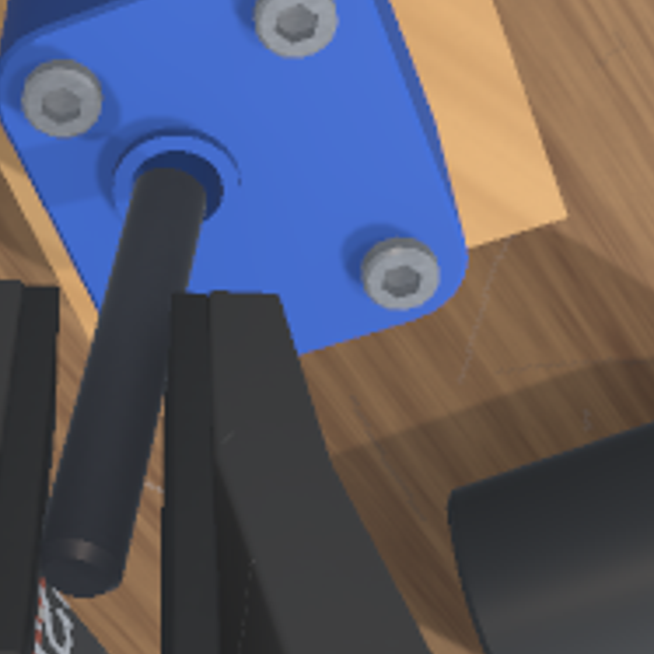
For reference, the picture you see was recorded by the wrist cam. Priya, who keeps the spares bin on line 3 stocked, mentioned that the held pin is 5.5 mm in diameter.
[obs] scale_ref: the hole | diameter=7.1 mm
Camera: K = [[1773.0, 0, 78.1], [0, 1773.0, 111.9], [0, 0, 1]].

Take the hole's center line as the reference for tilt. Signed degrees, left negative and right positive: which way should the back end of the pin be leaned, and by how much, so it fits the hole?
+9°
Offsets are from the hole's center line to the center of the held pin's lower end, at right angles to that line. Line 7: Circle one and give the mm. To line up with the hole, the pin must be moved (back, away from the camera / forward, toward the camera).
Back, away from the camera, 2.4 mm
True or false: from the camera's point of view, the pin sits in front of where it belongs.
True
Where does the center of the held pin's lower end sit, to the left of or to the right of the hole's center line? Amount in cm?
Left, 0.04 cm
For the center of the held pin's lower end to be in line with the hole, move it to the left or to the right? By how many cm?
Right, 0.04 cm
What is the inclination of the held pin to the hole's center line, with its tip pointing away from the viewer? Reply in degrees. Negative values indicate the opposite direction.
-11
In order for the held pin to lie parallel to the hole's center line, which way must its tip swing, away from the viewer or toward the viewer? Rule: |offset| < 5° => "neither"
Away
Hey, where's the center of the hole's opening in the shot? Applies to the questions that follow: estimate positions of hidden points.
(176, 190)
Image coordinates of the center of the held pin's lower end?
(171, 188)
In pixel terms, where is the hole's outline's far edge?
(176, 229)
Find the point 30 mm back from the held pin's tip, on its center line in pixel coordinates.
(90, 519)
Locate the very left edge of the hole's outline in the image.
(129, 190)
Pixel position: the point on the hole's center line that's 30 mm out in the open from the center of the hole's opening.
(175, 452)
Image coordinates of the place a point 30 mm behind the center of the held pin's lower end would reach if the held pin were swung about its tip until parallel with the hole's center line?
(169, 460)
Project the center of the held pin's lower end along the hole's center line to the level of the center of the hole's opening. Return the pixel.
(171, 163)
